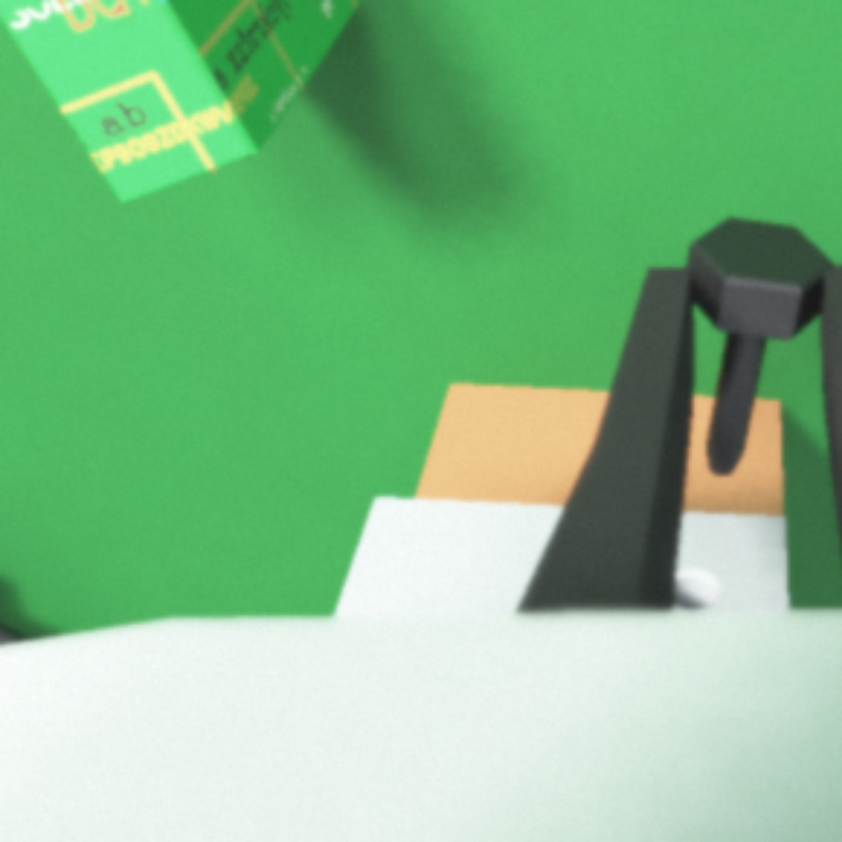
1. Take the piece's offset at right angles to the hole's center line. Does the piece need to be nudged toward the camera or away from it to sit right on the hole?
Toward it
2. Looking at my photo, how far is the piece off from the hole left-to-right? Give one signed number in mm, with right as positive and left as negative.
+2.5 mm
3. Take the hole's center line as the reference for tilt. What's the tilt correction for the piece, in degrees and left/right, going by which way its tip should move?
6° right
